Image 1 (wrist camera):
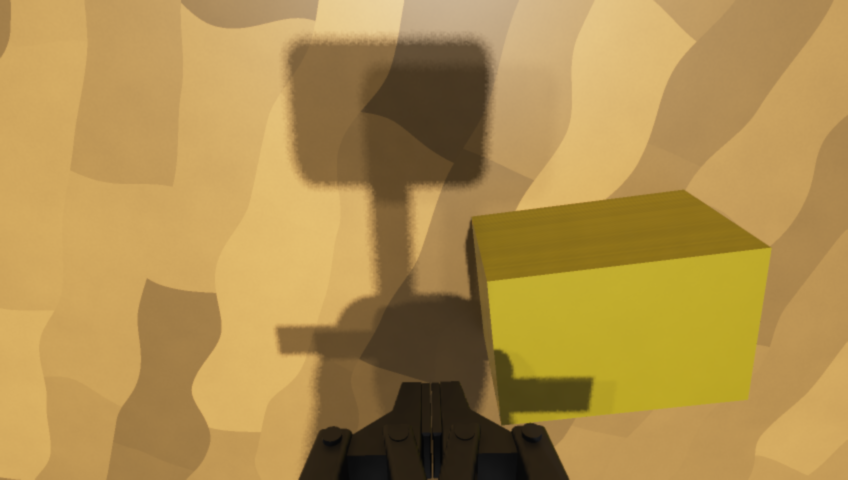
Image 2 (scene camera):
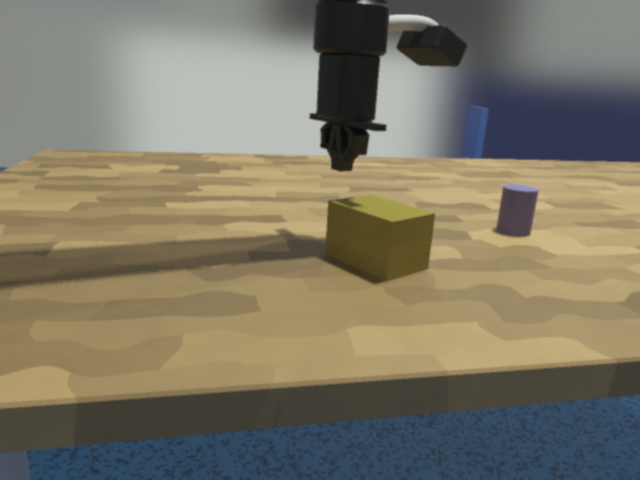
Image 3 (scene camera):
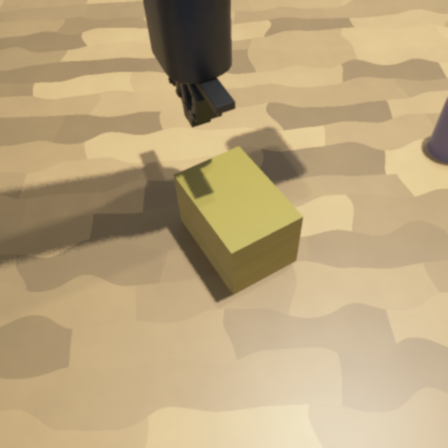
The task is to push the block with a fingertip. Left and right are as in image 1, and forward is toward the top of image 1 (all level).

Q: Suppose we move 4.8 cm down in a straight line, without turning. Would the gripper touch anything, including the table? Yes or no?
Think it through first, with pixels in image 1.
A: Path of the gripper's tip: [431, 403] to [429, 310]
Height above the table: 7.5 cm to 2.8 cm
After 3.4 cm, a finger hits the block at [492, 331].
Answer: Yes
